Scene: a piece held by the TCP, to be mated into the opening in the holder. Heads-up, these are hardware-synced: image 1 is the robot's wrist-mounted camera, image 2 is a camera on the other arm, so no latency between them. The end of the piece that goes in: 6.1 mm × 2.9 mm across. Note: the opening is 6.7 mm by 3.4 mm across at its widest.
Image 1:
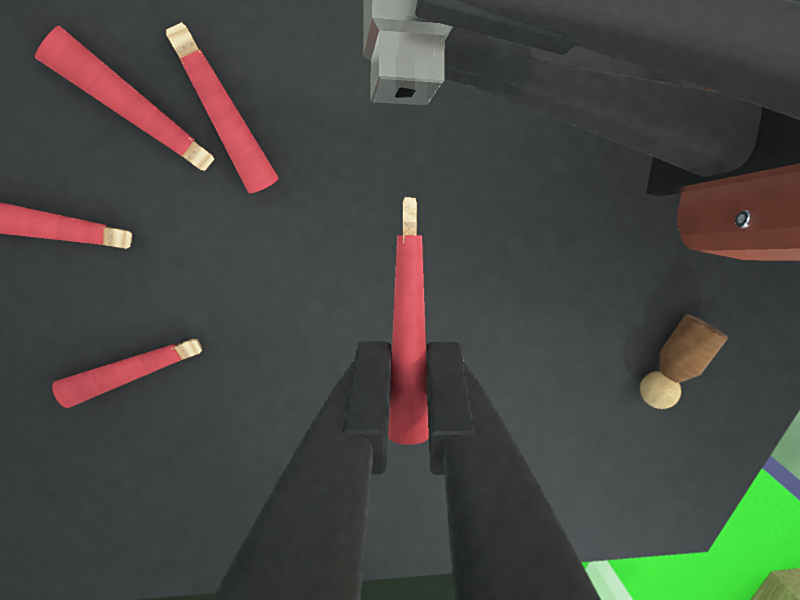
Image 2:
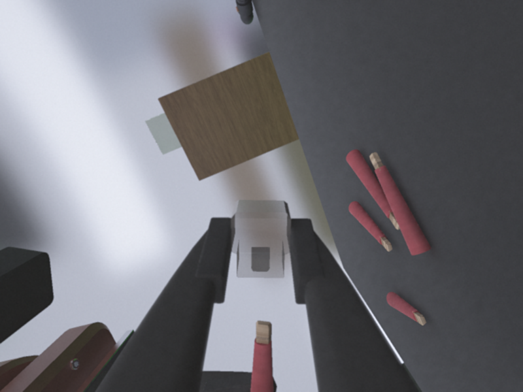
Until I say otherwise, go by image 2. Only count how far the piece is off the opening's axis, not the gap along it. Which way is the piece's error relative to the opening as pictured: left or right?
Right
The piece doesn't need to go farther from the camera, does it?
Yes, it does.
